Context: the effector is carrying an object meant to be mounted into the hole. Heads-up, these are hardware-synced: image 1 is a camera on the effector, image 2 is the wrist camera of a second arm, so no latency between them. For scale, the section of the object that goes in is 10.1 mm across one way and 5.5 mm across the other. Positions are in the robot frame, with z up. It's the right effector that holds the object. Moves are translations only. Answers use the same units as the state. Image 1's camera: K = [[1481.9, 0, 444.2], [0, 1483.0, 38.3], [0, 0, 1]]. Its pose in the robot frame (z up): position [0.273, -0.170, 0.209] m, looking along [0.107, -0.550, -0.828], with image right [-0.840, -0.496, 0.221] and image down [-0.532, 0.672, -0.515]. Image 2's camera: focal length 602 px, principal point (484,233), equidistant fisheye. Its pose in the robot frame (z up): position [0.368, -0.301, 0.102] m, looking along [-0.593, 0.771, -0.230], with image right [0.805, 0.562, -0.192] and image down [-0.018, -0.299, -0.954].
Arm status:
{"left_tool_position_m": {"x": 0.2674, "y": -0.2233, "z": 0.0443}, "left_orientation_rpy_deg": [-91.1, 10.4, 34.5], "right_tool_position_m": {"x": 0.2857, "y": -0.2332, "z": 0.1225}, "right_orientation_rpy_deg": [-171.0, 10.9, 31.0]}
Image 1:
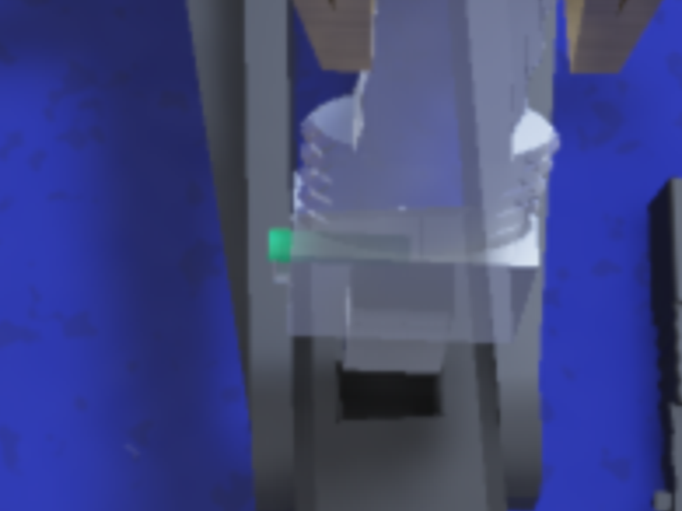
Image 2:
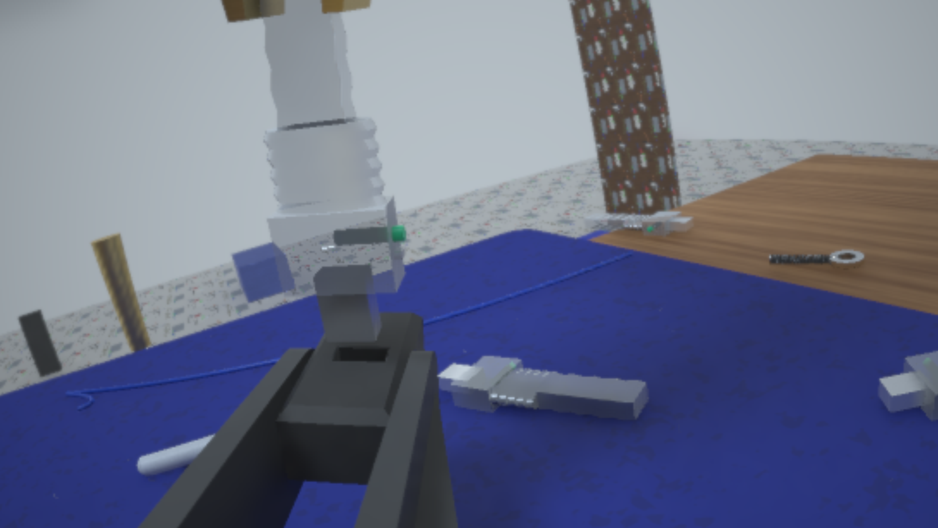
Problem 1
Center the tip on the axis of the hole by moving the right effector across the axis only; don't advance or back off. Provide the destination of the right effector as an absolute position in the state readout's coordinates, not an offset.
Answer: {"x": 0.2846, "y": -0.2310, "z": 0.1226}
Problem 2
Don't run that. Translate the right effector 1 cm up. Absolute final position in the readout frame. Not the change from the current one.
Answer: {"x": 0.2857, "y": -0.2332, "z": 0.1325}
